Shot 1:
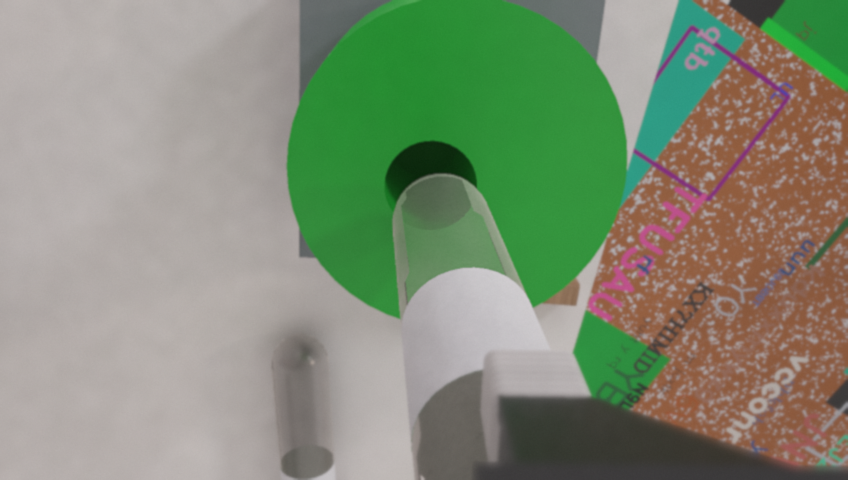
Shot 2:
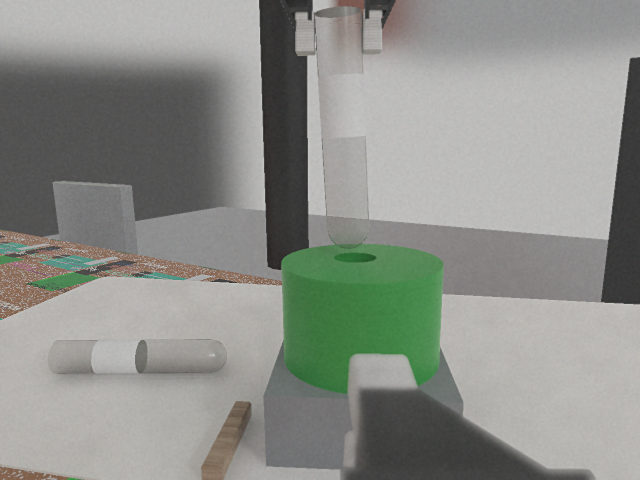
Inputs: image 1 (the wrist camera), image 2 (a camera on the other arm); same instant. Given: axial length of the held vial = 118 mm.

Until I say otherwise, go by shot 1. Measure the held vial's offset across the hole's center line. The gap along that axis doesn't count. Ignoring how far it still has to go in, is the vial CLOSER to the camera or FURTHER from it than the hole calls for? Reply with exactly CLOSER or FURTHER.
FURTHER

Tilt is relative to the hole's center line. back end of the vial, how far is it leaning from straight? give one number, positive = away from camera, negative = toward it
+3°

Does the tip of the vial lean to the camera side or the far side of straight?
It leans to the camera side, by 3°.

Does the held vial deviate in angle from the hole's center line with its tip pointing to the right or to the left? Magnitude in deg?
left, 1°

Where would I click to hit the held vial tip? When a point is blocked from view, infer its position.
(437, 206)

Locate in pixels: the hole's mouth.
(430, 186)

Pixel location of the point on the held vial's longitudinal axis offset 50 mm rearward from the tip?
(461, 303)

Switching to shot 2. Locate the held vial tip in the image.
(349, 247)

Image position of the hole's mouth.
(355, 257)

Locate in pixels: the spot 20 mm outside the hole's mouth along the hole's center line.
(355, 221)

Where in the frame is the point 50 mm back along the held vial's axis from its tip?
(344, 154)

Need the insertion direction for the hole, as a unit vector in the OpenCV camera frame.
[0.01, 0.98, 0.21]

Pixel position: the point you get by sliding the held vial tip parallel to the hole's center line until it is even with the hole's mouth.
(349, 258)

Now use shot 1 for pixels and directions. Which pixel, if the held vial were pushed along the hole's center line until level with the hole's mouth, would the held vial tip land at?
(435, 199)
